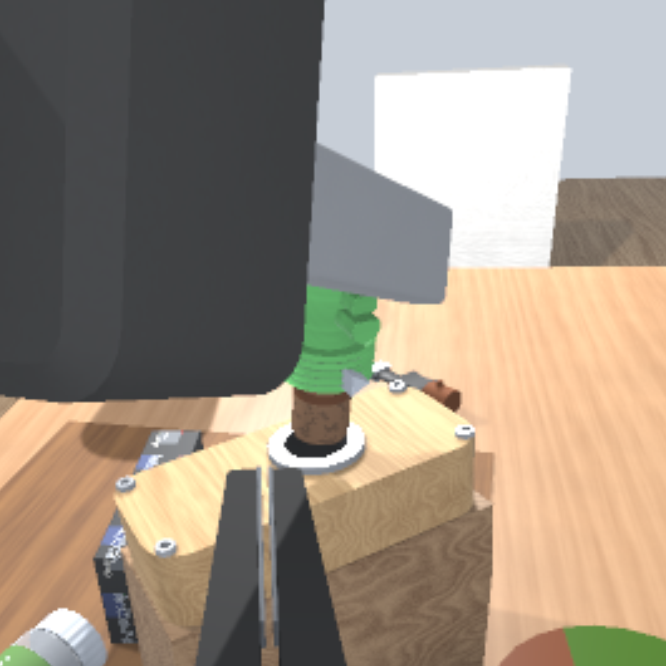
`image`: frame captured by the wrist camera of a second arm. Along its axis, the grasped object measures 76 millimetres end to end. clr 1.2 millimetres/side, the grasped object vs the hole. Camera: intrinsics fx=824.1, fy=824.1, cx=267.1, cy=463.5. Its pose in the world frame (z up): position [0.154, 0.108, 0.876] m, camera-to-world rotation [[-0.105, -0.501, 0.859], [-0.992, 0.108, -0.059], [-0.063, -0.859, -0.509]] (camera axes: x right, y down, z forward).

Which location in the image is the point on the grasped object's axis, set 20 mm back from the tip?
(323, 373)
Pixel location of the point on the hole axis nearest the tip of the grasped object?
(312, 417)
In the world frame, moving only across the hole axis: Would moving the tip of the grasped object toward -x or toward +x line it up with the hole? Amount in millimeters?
8.0 mm +x
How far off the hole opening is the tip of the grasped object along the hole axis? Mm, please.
8.9 mm
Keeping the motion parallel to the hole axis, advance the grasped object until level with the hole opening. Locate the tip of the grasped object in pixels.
(322, 453)
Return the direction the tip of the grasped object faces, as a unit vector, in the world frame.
[0.13, 0.06, -0.99]
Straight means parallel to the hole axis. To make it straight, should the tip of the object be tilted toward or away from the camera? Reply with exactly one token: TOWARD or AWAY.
TOWARD
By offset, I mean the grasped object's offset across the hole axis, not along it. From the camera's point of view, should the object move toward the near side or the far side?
Toward the far side.
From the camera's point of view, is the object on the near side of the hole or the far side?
The near side.
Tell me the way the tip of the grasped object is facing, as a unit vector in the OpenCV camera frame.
[-0.02, 0.79, 0.61]
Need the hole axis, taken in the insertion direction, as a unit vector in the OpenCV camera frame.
[0.13, 0.84, 0.53]
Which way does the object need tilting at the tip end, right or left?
Right
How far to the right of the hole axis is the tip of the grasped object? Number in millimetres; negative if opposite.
+1.7
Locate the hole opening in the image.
(315, 441)
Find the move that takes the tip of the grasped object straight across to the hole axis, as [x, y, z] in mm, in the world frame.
[8.0, 0.9, 0.1]
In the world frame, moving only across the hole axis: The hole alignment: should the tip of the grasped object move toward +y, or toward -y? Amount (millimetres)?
0.9 mm +y
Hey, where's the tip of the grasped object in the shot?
(319, 429)
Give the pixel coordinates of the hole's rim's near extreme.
(317, 457)
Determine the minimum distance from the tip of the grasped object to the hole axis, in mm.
8.0
